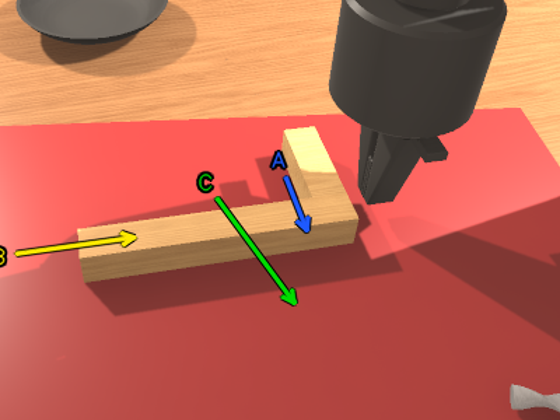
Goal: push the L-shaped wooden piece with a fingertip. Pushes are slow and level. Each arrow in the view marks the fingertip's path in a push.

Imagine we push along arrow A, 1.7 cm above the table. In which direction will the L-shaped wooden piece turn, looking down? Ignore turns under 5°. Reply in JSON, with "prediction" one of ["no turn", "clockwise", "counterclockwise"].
{"prediction": "clockwise"}
